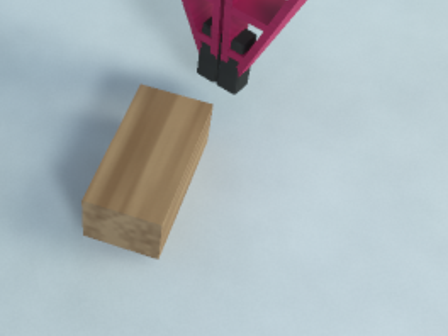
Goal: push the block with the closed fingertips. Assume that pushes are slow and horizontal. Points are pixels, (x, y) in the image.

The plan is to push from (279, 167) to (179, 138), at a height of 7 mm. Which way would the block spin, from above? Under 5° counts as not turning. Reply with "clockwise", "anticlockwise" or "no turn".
anticlockwise
